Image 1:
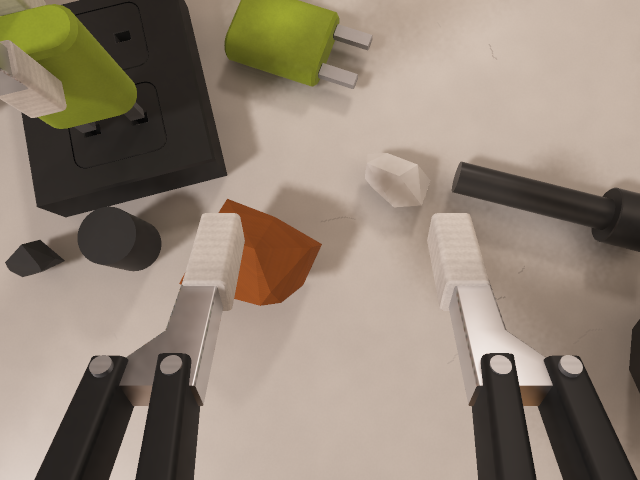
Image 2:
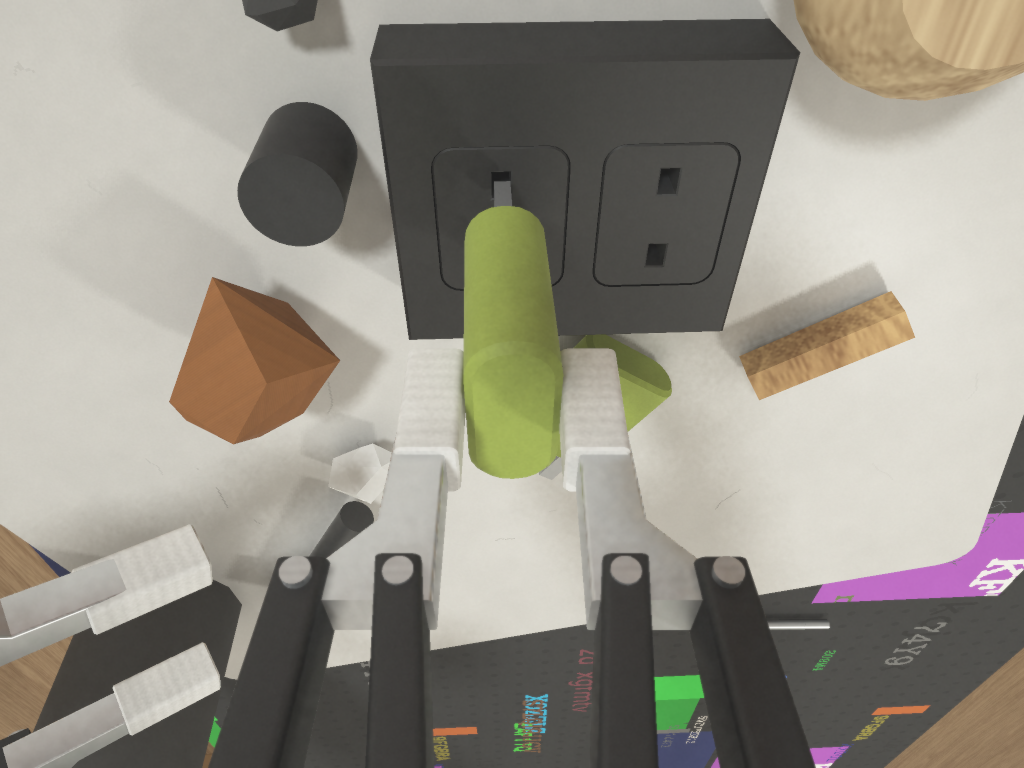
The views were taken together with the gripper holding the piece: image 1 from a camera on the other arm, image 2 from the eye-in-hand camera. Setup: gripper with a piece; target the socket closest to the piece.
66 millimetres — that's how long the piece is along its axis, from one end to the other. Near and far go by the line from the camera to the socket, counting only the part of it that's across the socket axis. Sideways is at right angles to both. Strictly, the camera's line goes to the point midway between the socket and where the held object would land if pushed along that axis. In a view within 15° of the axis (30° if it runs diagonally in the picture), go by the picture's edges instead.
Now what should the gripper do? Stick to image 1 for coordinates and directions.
It's lined up and straight, so guide it straight in.
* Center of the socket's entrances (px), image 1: (115, 124)
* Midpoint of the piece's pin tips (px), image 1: (113, 121)
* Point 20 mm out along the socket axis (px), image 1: (92, 105)
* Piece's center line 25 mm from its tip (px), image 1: (83, 96)
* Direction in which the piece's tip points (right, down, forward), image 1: [0.01, 0.17, 0.99]
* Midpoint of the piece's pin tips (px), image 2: (502, 230)
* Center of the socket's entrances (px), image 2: (501, 224)
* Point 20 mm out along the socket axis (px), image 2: (504, 269)
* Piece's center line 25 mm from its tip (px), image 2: (506, 289)
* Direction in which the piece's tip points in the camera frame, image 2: [-0.04, -0.71, 0.70]
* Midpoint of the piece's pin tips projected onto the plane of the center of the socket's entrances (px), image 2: (502, 224)
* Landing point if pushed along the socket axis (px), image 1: (116, 123)
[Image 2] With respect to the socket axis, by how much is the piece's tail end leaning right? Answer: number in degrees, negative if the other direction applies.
0
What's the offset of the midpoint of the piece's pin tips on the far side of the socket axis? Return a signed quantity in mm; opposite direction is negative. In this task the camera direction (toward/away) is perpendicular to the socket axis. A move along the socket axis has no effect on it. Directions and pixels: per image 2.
+0.2
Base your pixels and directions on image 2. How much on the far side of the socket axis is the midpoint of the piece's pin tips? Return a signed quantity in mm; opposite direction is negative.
+0.2
